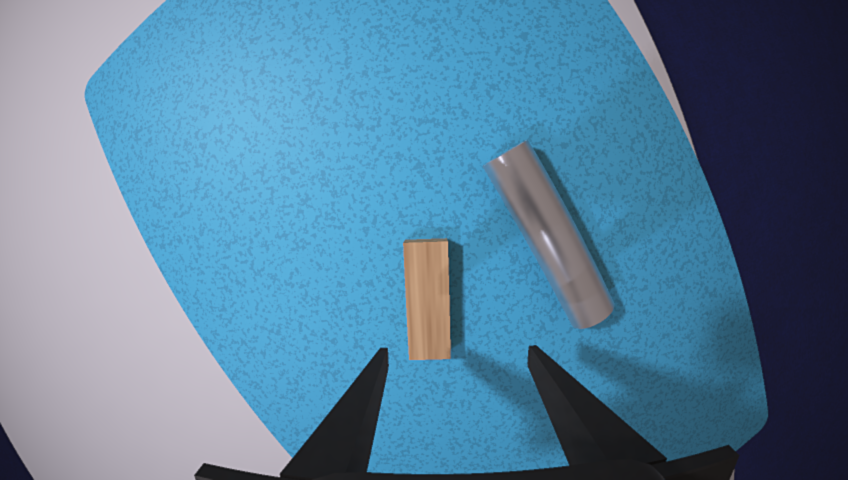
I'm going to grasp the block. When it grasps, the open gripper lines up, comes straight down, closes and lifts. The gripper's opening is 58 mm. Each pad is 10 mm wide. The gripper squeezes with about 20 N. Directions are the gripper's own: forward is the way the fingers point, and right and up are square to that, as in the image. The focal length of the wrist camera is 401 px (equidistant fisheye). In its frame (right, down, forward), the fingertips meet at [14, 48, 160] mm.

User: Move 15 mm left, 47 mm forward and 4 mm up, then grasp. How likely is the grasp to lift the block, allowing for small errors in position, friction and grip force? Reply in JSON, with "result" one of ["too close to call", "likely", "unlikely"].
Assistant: {"result": "likely"}
